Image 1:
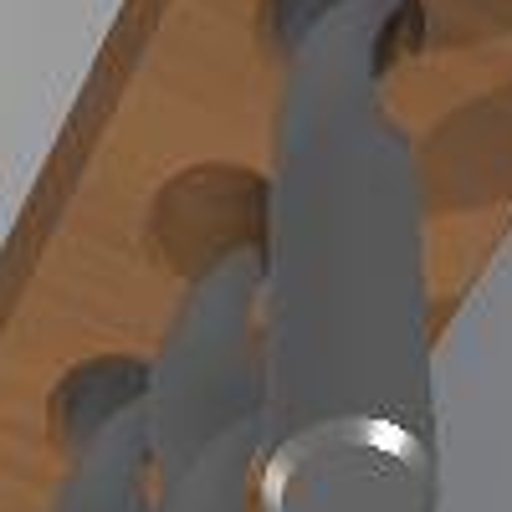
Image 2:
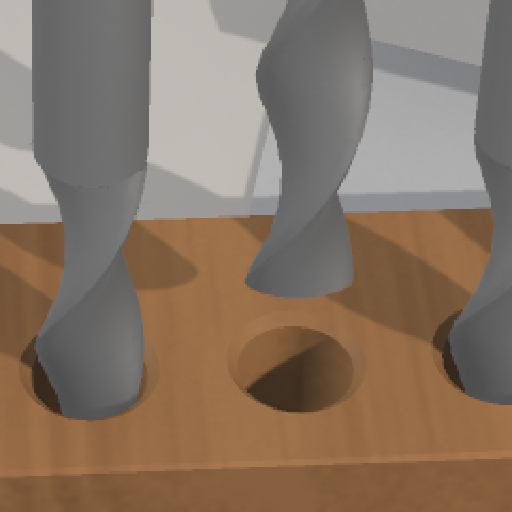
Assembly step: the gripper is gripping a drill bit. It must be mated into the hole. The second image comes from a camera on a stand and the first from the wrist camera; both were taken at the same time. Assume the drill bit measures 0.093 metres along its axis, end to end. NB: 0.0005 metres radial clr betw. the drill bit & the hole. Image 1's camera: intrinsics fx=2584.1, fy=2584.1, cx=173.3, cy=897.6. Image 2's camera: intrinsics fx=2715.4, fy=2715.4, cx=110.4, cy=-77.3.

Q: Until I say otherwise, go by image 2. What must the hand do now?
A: It's lined up and straight, so slide it straight in.
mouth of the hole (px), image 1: [224, 236]
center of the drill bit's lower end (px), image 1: [221, 297]
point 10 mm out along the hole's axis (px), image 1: [221, 292]
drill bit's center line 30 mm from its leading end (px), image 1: [211, 496]
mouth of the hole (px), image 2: [296, 360]
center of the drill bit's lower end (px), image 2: [299, 279]
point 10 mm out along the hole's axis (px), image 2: [301, 288]
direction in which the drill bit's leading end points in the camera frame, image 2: [-0.01, 0.80, 0.61]
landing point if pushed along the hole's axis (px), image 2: [293, 362]
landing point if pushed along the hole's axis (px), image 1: [224, 232]

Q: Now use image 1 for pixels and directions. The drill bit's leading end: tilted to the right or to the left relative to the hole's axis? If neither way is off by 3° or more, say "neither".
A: neither
